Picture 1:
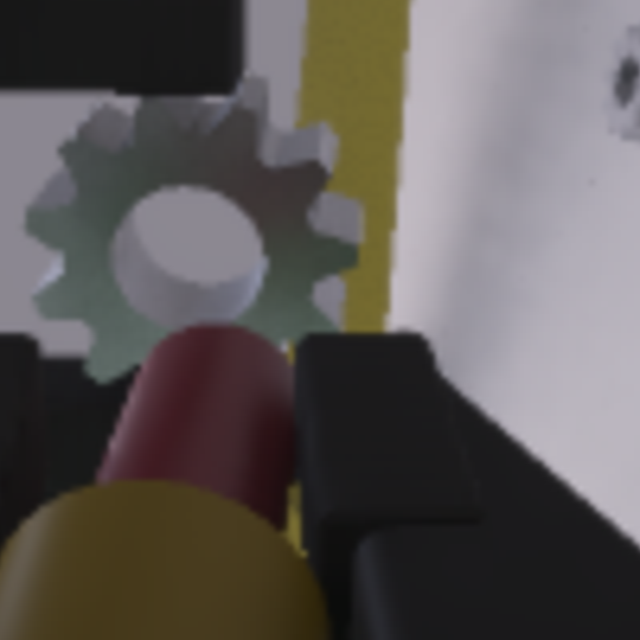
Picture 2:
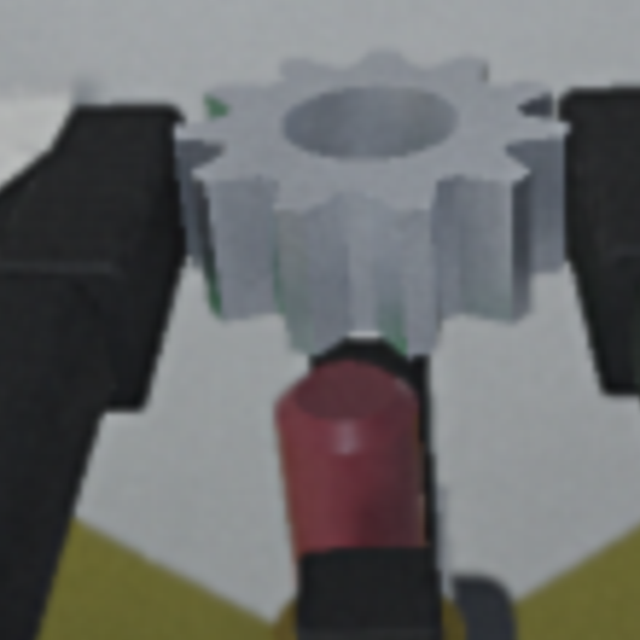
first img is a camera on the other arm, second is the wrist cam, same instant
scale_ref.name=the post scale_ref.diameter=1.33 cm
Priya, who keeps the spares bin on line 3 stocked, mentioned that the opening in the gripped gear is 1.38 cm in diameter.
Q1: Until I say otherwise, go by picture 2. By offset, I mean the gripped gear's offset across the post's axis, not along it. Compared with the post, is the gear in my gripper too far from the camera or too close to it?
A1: It's too close to the camera.

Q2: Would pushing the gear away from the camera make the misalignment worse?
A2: No

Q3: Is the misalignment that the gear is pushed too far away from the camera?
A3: No

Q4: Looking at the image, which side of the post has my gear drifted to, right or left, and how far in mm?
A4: Right, 3.8 mm

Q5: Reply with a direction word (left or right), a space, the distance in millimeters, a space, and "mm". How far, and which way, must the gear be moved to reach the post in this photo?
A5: left 3.8 mm
